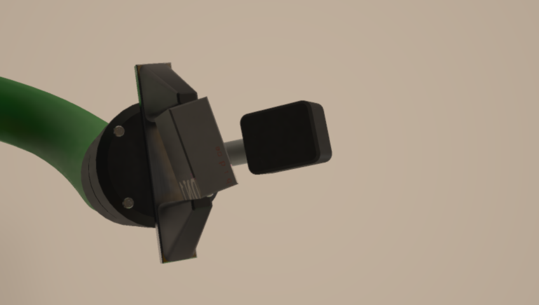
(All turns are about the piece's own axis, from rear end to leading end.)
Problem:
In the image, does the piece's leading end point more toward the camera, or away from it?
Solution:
toward

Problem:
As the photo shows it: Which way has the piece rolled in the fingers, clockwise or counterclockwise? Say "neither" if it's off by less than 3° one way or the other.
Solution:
counterclockwise
